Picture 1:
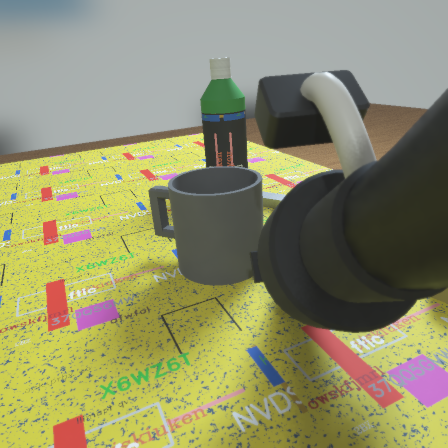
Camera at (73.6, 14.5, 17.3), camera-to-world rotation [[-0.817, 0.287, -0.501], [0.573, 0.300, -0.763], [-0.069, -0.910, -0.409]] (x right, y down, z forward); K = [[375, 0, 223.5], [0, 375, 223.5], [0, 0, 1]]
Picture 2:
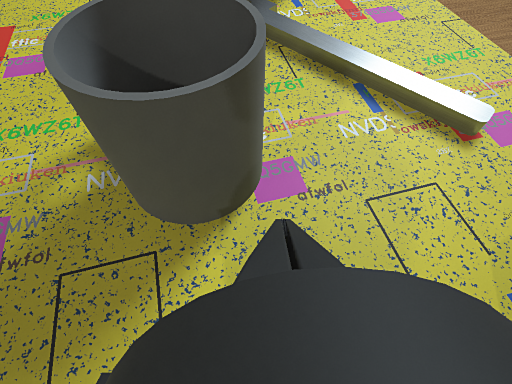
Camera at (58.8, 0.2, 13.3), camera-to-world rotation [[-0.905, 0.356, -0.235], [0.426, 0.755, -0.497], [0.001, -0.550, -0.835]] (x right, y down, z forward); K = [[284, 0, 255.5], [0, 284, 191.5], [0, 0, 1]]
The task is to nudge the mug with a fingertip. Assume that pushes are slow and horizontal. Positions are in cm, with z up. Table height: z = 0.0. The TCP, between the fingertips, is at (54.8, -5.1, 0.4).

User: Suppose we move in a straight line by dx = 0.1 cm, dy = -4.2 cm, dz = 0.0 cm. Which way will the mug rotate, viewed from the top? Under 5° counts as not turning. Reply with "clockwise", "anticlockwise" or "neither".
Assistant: anticlockwise

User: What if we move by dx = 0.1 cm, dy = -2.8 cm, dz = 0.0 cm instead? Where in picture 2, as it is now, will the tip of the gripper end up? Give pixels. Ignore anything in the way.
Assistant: (256, 183)
